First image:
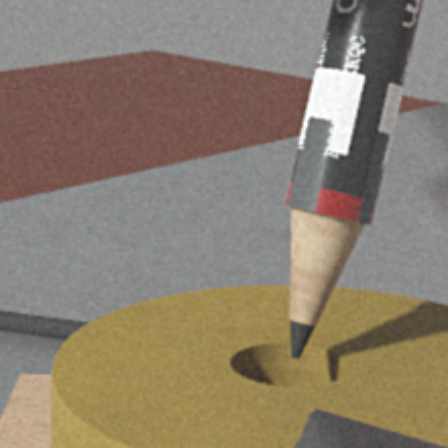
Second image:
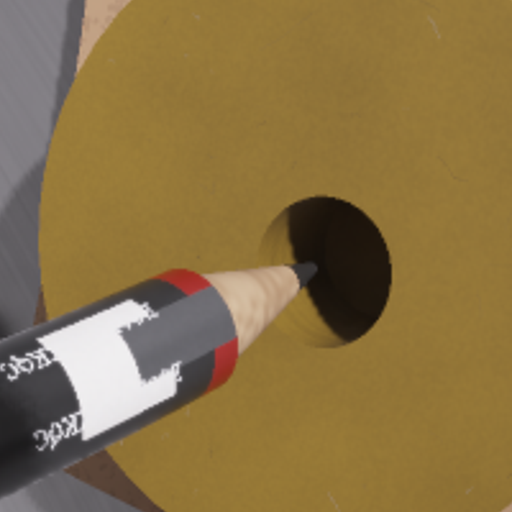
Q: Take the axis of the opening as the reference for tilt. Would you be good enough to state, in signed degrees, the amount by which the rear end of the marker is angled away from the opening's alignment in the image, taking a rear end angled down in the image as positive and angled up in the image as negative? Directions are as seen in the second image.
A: +6°

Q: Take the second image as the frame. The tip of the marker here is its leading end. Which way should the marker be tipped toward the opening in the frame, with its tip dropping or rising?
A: dropping

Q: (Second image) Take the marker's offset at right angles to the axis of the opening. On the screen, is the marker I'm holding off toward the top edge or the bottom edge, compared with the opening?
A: top

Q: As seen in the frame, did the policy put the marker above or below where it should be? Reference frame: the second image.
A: Above

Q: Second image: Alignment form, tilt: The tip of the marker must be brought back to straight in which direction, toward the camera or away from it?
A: The tip must be brought back 17° away from the camera.

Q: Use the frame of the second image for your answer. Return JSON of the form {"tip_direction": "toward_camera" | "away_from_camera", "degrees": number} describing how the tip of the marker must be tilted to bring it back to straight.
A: {"tip_direction": "away_from_camera", "degrees": 17}
